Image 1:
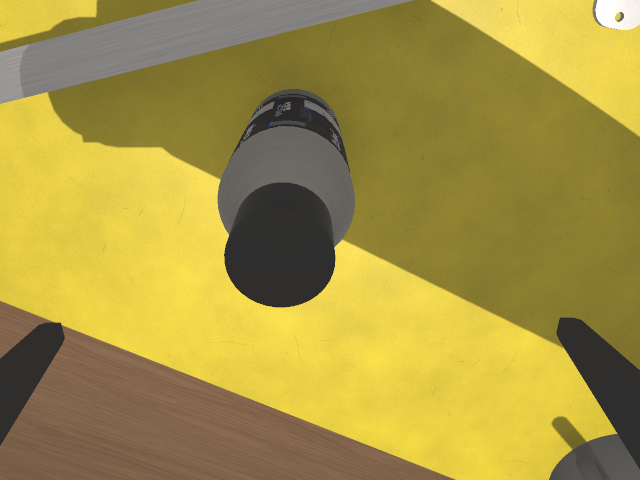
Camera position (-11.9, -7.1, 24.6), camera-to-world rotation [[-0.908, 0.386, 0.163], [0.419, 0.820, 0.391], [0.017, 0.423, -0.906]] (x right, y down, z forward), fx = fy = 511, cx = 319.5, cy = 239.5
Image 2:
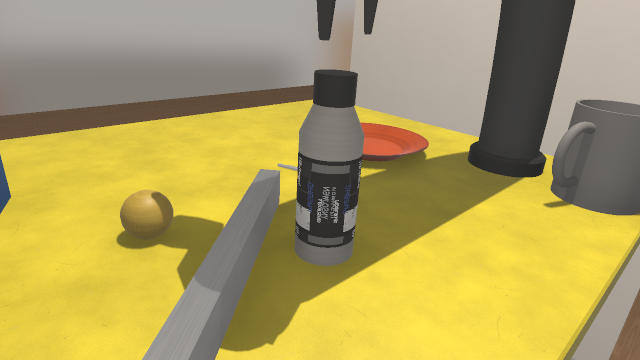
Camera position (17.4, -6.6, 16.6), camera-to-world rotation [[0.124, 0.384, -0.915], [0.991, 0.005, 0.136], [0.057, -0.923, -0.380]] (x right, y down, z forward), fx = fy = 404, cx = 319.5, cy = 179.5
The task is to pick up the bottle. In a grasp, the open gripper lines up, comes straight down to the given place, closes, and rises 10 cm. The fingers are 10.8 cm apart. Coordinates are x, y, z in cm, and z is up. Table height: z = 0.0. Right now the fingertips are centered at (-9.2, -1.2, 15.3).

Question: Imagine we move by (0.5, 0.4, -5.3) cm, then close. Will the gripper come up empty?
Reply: Yes.

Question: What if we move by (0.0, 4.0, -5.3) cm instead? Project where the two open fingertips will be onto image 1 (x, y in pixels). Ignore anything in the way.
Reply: (202, 327) and (517, 324)

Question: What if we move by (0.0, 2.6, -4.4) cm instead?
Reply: (175, 311) and (516, 308)
